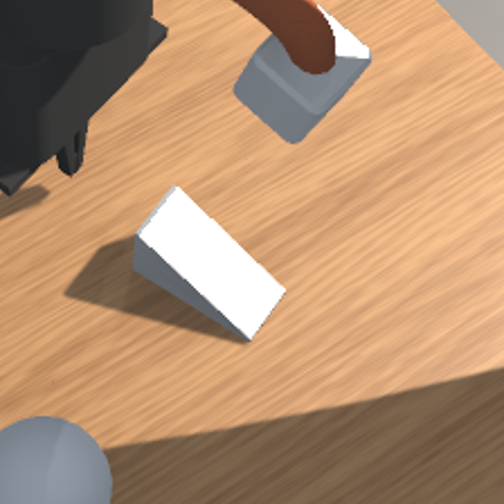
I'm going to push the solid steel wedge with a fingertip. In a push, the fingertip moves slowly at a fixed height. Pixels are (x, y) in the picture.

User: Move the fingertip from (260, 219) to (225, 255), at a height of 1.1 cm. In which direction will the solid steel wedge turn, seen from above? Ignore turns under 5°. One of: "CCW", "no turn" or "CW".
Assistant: CW
